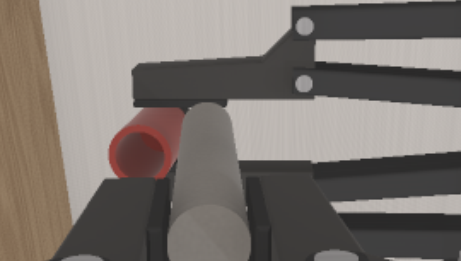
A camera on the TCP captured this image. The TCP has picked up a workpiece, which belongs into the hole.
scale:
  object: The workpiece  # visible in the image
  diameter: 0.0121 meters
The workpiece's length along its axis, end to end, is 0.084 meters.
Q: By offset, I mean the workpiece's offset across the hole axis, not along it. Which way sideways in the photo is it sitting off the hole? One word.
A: right
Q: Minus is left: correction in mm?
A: -17.0 mm
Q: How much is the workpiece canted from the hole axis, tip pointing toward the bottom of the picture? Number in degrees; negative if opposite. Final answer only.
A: 0.8
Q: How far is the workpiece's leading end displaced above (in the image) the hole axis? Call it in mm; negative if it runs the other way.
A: 8.1
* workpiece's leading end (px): (207, 126)
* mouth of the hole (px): (139, 156)
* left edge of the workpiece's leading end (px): (182, 126)
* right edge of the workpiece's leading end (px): (232, 126)
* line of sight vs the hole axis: 18.7°
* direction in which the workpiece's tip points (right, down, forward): [-0.03, -0.23, 0.97]
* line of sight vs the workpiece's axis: 11.6°
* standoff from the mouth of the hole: 1.2 mm
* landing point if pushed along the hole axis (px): (207, 125)
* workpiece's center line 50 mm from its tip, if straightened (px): (172, 184)
